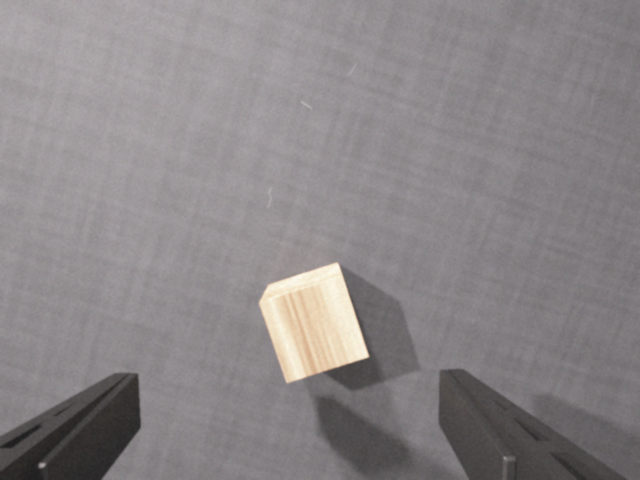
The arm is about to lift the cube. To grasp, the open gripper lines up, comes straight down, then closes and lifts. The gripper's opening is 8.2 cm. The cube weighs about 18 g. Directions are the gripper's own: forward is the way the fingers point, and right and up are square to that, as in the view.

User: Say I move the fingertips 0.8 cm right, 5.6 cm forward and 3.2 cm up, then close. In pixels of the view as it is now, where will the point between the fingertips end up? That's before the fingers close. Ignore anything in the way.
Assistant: [317, 255]

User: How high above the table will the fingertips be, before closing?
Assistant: 1.0 cm

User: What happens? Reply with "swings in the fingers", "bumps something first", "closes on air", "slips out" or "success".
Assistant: slips out
